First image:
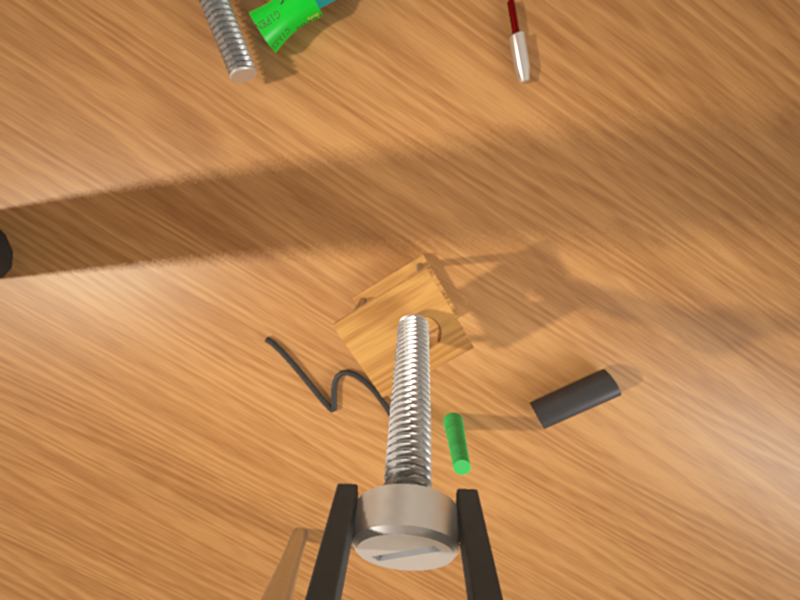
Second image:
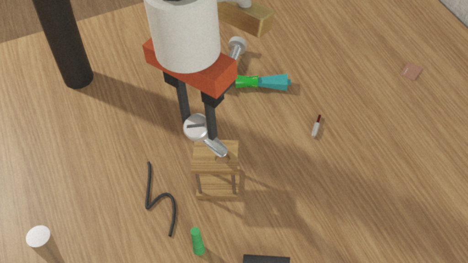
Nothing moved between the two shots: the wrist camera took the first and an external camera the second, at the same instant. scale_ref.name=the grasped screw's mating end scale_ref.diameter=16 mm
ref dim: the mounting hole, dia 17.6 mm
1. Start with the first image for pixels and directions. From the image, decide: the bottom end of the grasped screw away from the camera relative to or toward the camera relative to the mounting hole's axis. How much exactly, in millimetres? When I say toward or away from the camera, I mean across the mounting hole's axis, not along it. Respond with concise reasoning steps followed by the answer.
The first image: tip at (413, 325), mounting hole at (422, 333)
The second image: tip at (221, 151), mounting hole at (222, 157)
Let g be the gap along the axis, d the offset away from the first image's camera, and s the offset to the right in the first image
s ≈ -4.6 mm
In the first image it looks -4.5 mm out along the axis: 0.33 g + 0.94 d + 0.04 s = -4.5
In the second image it looks 8.2 mm out along the axis: 0.58 g - 0.65 d - 0.5 s = 8.2
Solving: g = 3.6 mm, d = -5.9 mm
Answer: 5.9 mm toward

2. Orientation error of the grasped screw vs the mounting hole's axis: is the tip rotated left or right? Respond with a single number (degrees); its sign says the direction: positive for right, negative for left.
2

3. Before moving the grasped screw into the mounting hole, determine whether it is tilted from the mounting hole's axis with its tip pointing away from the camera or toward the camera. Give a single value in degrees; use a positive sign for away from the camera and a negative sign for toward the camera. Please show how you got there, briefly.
If it were straight, the grasped screw would be seen about 18° from end-on
It's seen about 40° from end-on
Its back end leans 40 - 18 = 22° away from the camera, so its tip points toward the camera
Answer: -22
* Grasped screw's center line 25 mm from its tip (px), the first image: (412, 361)
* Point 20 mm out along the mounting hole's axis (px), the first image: (423, 348)
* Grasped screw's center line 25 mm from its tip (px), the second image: (215, 145)
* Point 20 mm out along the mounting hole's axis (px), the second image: (221, 148)
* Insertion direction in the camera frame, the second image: [0.04, 0.61, 0.80]
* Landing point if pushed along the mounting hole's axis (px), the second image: (221, 153)
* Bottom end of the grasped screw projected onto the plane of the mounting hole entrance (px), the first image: (413, 323)

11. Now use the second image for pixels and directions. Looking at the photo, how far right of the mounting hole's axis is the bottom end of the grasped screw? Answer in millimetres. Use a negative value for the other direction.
-0.1
